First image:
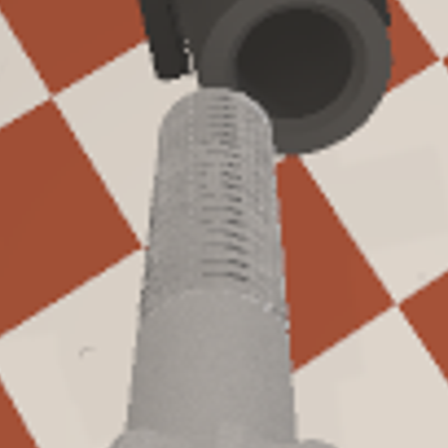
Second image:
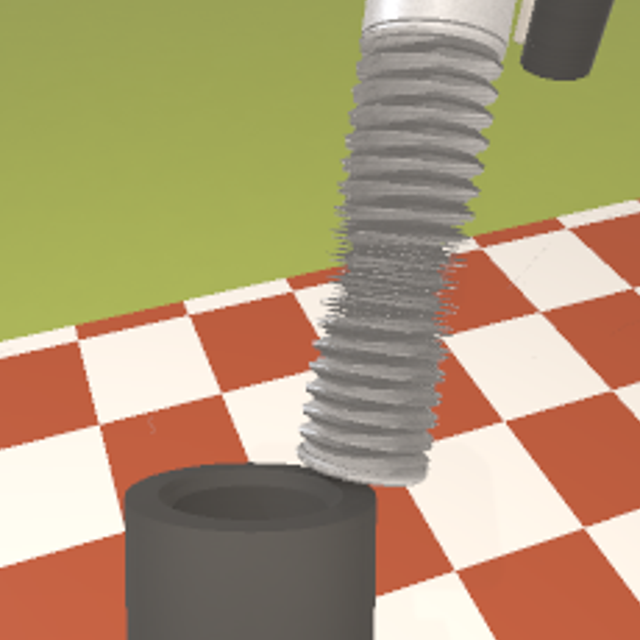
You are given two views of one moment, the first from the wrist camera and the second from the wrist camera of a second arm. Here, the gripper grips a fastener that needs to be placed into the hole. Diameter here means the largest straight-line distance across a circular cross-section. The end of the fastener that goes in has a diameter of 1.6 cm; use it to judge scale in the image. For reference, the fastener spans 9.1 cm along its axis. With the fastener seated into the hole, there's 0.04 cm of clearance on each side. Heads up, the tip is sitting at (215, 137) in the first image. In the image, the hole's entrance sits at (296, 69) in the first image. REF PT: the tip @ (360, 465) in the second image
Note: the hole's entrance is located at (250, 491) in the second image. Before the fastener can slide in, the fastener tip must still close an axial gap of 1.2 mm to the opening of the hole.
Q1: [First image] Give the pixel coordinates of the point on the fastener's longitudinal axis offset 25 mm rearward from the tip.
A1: (214, 234)

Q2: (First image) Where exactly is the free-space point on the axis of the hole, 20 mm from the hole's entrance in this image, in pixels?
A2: (330, 137)

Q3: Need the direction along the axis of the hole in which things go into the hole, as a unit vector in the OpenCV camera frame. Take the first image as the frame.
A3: [-0.16, -0.40, 0.90]

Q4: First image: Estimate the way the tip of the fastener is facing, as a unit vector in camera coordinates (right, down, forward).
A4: [-0.01, -0.39, 0.92]

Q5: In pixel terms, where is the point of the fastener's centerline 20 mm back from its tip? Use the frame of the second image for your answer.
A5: (389, 296)

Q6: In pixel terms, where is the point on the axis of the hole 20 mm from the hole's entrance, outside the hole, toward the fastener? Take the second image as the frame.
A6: (250, 306)

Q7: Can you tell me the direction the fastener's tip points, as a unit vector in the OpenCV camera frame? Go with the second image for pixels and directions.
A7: [-0.14, 0.98, 0.14]

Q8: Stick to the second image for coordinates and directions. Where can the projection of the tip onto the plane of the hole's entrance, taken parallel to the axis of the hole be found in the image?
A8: (360, 476)

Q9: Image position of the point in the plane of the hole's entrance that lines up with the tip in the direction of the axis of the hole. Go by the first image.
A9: (214, 132)

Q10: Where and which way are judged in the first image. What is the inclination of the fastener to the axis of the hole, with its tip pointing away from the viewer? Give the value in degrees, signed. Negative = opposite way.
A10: 3.8

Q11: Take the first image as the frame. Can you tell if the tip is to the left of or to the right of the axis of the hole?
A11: Left

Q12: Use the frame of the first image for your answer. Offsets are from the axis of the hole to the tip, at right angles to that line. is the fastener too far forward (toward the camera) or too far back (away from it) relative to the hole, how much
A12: too far back, 4.5 mm

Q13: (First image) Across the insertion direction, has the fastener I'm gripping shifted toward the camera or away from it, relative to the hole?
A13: It has shifted away from the camera.

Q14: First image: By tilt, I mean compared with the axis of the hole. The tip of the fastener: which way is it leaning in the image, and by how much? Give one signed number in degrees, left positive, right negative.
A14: -7.7°

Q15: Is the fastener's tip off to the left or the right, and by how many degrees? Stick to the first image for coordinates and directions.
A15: The right, 7.7°

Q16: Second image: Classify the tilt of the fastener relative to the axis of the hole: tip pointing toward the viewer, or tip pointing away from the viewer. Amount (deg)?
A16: 1.9° away
